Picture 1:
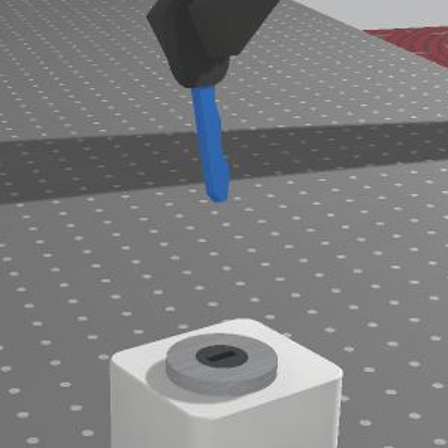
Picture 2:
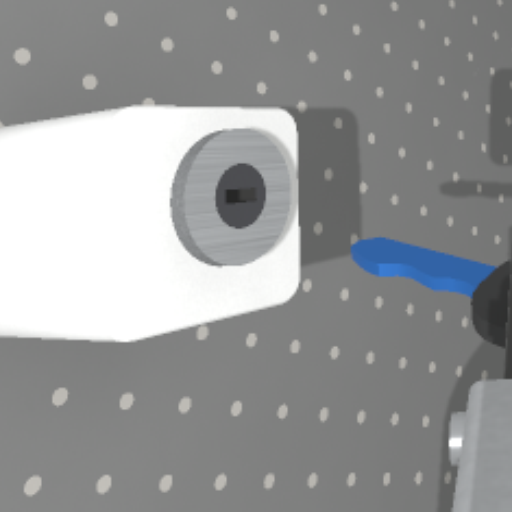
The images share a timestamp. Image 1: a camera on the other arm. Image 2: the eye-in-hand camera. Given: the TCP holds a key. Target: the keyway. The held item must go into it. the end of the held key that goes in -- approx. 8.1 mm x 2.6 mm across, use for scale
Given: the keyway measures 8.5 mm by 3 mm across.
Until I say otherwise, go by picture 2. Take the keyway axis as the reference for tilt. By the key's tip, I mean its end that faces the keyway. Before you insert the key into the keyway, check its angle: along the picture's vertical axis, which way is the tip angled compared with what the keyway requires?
Up

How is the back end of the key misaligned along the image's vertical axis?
Tilted down

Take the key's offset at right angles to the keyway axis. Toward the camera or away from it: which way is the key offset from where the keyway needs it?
Toward

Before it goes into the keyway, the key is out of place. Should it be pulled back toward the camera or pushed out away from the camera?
Pushed out

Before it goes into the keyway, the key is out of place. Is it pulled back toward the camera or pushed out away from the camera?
Pulled back

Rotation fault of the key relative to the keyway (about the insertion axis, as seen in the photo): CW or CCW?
CCW

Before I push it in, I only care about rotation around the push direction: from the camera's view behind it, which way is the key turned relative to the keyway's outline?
Counterclockwise

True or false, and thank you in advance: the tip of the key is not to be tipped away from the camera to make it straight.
False

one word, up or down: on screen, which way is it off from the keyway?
down

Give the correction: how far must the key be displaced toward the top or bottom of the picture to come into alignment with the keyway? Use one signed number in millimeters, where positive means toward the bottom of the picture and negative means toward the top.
-12 mm

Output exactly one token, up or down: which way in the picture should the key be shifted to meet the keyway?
up
